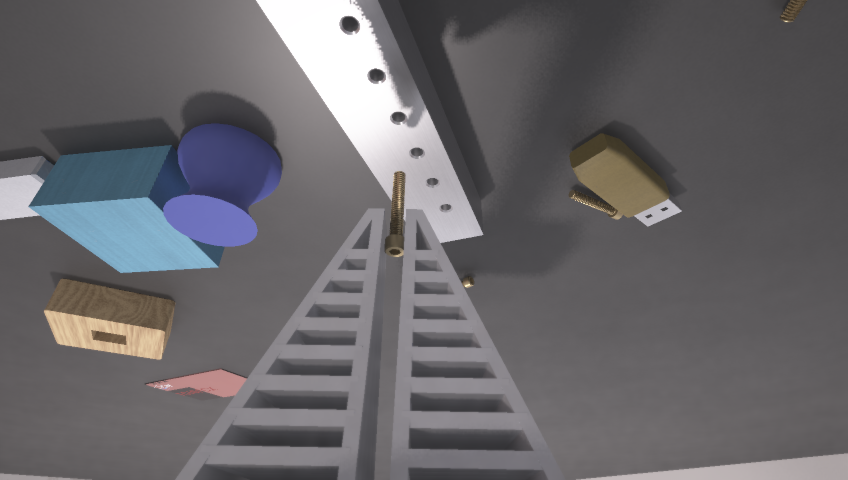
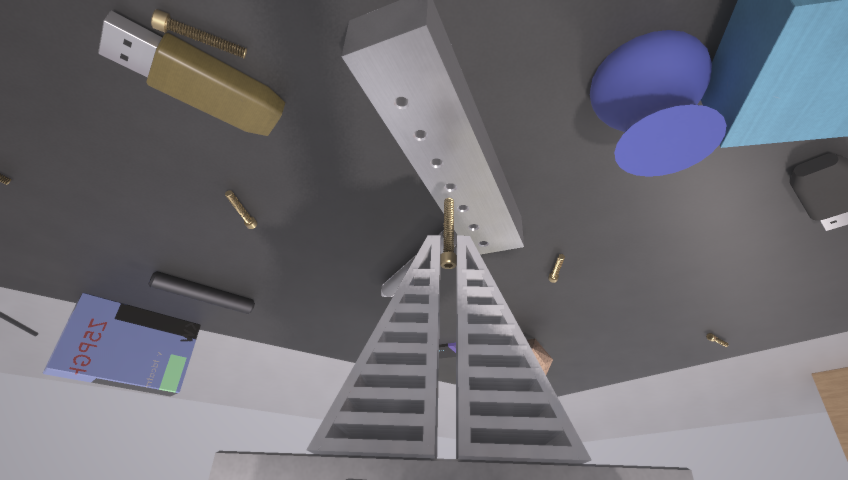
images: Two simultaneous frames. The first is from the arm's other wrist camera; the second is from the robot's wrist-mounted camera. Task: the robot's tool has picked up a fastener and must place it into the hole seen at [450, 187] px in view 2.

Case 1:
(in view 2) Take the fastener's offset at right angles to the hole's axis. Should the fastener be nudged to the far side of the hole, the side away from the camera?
Yes
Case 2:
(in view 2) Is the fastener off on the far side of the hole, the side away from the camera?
No
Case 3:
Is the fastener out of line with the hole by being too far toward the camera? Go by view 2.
Yes
